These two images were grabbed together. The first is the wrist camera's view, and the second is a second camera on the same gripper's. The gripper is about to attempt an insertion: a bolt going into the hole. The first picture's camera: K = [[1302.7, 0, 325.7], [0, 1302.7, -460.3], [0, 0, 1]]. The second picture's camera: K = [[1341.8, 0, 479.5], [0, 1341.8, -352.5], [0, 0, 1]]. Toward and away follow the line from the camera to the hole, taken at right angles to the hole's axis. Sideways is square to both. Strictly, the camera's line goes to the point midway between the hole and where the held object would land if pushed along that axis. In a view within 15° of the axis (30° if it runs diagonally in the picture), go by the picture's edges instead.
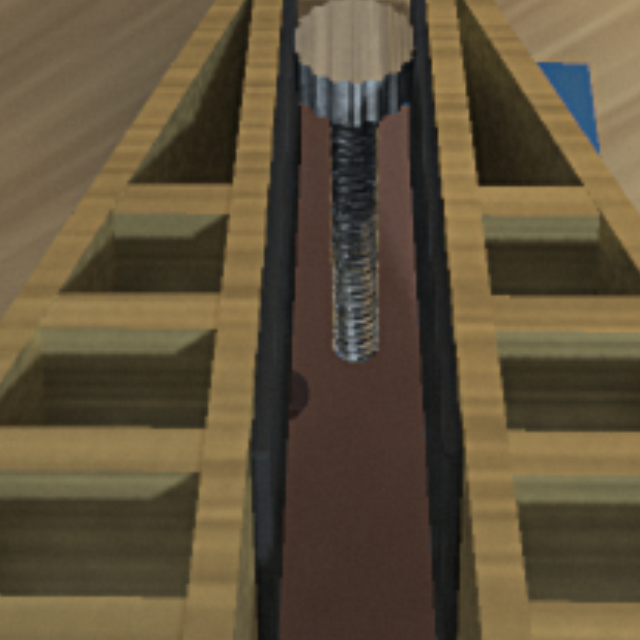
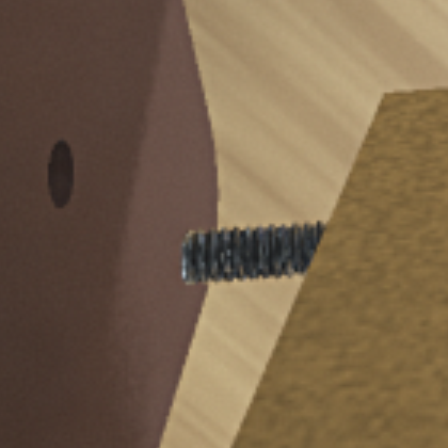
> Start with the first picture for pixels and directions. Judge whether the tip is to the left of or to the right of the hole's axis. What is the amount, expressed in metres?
right, 0.0068 m

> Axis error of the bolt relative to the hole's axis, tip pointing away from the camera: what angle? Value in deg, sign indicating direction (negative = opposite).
0

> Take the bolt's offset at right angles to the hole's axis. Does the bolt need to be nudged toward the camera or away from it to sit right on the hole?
Away from it

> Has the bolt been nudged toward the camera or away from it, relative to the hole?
Toward it

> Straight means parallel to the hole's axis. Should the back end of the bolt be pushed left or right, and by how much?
Left, 2°
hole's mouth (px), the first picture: (281, 394)
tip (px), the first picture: (355, 344)
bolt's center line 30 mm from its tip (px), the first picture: (354, 57)
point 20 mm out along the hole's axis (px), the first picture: (265, 221)
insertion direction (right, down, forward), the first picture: [0.05, 0.94, 0.33]
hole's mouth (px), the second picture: (61, 173)
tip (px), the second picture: (186, 257)
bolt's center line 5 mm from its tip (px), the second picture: (250, 252)
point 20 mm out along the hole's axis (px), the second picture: (314, 145)
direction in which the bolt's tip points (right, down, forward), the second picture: [-0.99, 0.09, 0.05]
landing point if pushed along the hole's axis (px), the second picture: (74, 269)
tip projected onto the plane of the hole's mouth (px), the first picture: (360, 420)

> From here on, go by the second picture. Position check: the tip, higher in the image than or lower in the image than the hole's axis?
lower

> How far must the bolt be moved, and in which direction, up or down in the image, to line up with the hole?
7.0 mm up
